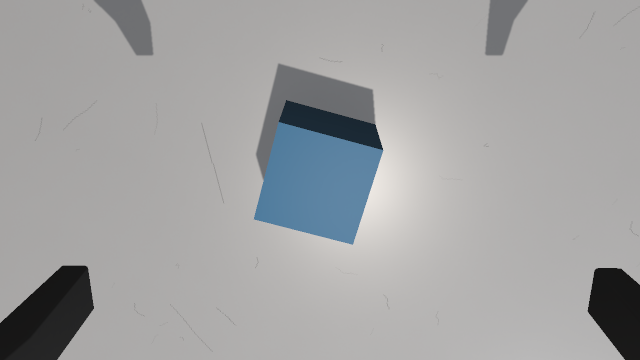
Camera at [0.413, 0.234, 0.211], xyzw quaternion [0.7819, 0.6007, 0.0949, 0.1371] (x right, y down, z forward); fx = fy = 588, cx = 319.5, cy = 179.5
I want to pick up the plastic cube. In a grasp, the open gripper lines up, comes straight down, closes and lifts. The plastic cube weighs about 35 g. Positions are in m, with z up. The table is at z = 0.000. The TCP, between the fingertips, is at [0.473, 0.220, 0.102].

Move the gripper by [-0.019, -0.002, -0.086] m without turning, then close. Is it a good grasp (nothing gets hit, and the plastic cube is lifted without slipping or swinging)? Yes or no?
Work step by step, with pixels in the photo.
Open fingertips: [159, 112] and [469, 113]
Their height above the table: 0.017 m
Way in: clear.
The fingers overlap it by 0.017 m from their tips.
They meet a corner or a slope.
That's too steep for friction to hold.
Answer: No

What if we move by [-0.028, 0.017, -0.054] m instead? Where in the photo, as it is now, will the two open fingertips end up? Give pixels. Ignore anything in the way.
[184, 89] and [561, 89]

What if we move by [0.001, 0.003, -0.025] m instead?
[143, 237] and [563, 239]

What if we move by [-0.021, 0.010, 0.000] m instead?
[98, 182] and [632, 184]

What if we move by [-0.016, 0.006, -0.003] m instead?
[94, 208] and [603, 210]
